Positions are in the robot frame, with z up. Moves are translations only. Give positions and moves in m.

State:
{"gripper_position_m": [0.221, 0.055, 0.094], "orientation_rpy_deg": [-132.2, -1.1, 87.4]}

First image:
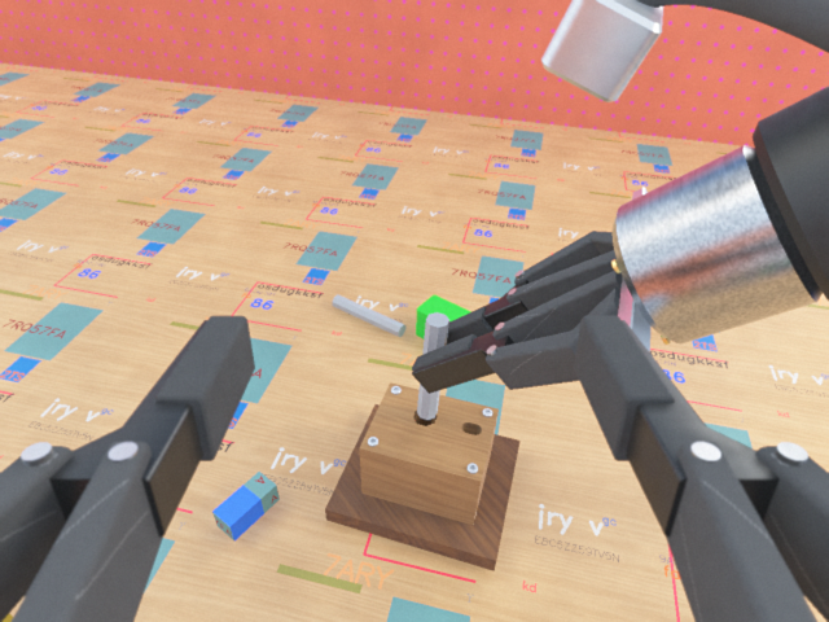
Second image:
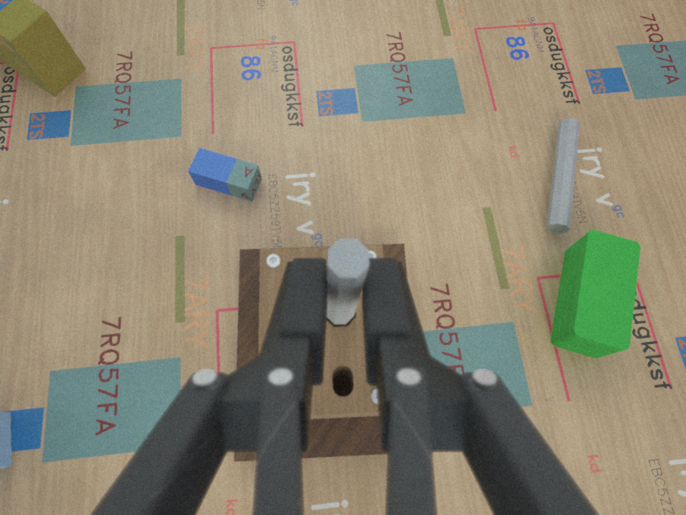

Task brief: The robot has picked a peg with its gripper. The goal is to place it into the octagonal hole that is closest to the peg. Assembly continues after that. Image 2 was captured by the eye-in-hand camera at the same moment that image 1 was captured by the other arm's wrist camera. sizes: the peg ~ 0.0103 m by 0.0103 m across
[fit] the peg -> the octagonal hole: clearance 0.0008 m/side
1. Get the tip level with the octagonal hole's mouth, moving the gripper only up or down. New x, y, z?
[0.221, 0.055, 0.090]
